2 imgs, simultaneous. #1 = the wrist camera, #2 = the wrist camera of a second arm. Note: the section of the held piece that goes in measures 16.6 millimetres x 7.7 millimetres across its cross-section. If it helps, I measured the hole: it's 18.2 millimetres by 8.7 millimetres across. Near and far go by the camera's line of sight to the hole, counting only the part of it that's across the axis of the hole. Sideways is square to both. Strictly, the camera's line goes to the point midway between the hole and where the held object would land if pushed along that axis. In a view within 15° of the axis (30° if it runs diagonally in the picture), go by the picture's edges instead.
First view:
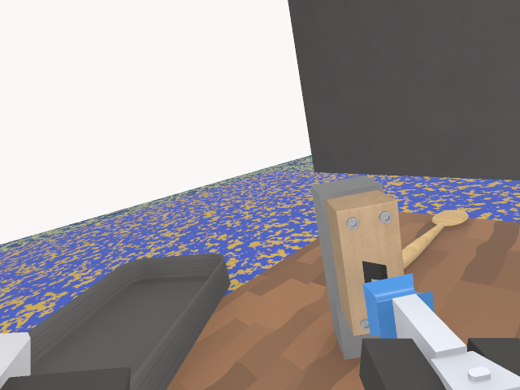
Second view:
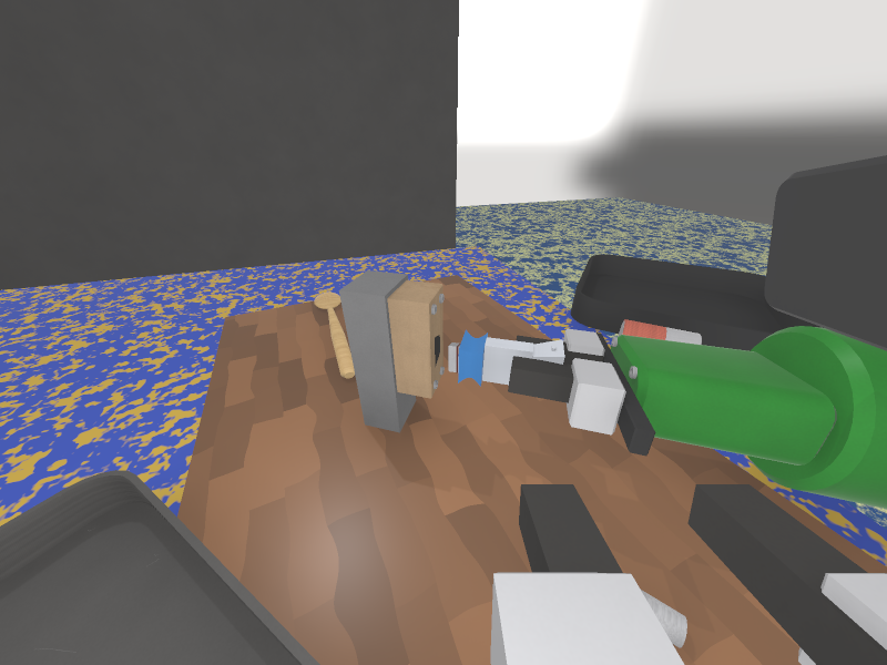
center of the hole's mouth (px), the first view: (376, 280)
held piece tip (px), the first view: (383, 295)
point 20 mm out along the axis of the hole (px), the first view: (398, 310)
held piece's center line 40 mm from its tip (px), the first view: (452, 384)
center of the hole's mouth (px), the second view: (437, 348)
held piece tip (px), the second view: (450, 354)
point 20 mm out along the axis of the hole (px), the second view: (475, 354)
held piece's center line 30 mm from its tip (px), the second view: (508, 362)
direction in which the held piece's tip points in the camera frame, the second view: [-0.97, -0.13, 0.21]
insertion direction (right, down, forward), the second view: [-0.96, -0.14, 0.23]
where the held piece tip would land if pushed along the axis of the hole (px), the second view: (437, 352)
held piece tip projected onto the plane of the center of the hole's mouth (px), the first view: (376, 285)

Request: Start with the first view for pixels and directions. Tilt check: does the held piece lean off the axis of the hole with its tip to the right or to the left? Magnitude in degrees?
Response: left, 1°

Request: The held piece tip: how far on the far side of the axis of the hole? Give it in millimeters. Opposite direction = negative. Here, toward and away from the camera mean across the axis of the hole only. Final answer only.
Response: 2.2
